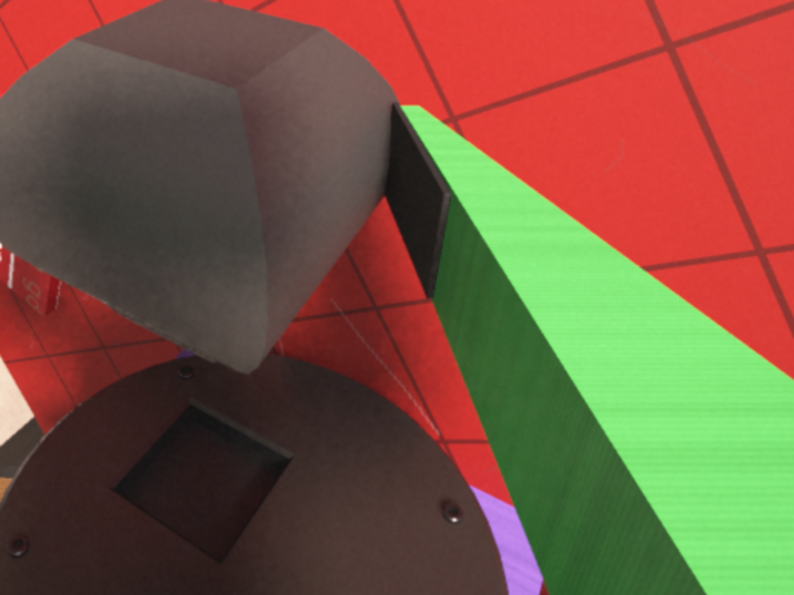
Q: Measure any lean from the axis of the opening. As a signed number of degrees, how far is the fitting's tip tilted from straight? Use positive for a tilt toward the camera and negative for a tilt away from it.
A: -4°

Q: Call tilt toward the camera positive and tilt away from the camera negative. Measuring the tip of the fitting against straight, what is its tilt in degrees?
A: -4°

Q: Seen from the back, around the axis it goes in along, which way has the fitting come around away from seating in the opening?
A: Counterclockwise

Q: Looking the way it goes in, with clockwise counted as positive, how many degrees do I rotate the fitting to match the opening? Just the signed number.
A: +2

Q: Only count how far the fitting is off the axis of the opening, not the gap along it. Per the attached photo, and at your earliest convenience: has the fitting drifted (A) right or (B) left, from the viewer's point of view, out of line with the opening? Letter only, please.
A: B

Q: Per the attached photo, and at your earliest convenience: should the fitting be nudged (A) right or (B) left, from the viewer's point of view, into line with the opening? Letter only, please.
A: A

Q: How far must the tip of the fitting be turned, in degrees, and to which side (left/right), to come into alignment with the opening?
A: 2 degrees, right

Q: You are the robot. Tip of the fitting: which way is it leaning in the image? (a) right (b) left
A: b

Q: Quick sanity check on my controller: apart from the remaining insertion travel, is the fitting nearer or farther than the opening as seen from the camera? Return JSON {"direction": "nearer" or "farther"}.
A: {"direction": "nearer"}

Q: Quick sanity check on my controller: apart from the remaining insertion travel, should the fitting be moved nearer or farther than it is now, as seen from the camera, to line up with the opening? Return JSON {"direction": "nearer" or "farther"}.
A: {"direction": "farther"}

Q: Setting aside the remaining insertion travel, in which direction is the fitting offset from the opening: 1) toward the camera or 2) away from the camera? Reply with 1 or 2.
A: 1

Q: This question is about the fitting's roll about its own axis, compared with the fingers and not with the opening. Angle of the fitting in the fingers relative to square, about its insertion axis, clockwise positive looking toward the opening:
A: +32°

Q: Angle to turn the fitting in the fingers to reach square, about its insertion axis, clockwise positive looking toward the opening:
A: -32°

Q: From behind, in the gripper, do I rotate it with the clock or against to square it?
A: against
